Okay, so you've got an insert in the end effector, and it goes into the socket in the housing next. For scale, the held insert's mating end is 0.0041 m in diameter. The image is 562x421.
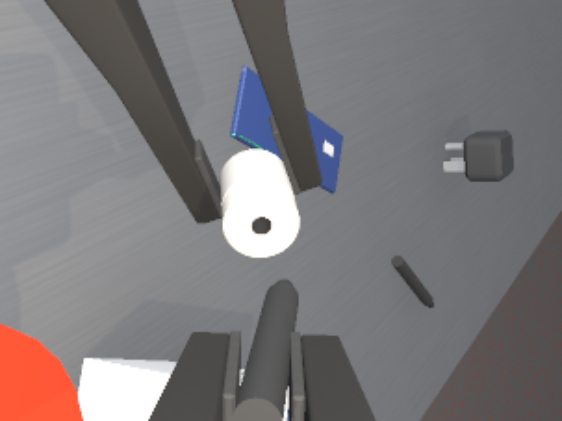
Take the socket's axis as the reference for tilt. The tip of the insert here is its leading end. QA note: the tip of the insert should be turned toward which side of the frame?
Left
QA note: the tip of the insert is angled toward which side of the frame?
Right
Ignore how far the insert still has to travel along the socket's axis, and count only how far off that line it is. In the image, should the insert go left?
Yes
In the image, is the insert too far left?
No
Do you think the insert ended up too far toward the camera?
No
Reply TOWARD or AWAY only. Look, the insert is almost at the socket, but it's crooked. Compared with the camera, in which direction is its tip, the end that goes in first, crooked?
AWAY
